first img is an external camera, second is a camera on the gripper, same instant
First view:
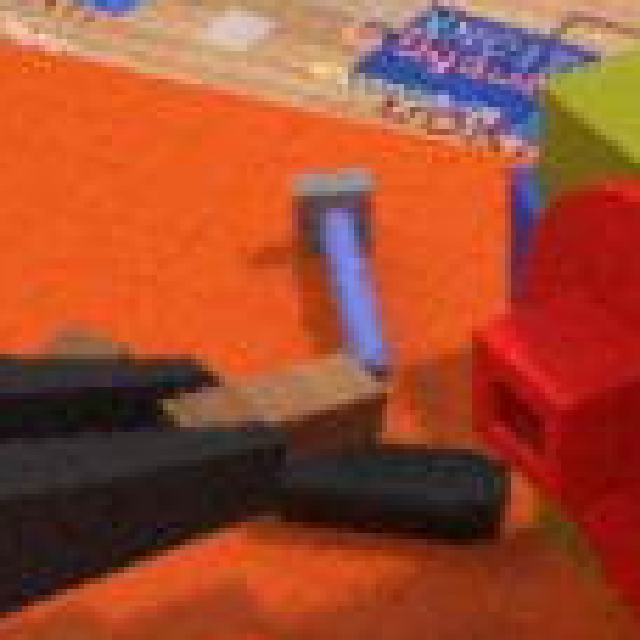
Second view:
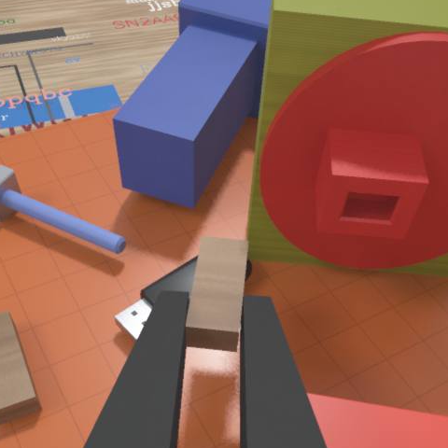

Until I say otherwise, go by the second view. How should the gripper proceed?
Swing the gripped piece's tail end 4.3 degrees farther from the camera, pivoting on its tip. Move the gripped piece 41 mm right and 10 mm closer to the camera. Then slide it straight in.

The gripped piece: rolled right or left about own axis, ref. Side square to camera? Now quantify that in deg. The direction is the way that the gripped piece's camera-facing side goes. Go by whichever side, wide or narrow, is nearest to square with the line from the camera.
left, 3.2 degrees
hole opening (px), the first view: [516, 421]
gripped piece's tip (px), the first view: [365, 392]
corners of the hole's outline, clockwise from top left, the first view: [491, 376], [541, 420], [541, 466], [492, 422]
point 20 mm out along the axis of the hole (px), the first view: [404, 464]
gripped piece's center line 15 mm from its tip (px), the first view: [283, 415]
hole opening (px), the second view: [370, 208]
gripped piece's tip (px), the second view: [224, 249]
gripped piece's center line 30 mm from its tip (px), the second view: [213, 328]
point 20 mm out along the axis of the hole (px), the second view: [377, 263]
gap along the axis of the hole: 4 mm
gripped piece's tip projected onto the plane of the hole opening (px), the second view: [225, 239]
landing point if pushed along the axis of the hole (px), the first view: [386, 384]

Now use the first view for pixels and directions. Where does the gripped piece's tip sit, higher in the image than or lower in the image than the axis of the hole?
higher

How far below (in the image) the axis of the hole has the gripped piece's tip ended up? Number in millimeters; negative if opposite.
-13

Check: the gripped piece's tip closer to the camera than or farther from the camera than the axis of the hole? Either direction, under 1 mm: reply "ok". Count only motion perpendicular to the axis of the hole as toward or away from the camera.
farther

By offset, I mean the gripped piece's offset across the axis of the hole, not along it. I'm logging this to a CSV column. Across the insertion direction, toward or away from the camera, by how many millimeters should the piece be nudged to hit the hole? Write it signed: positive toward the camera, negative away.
40
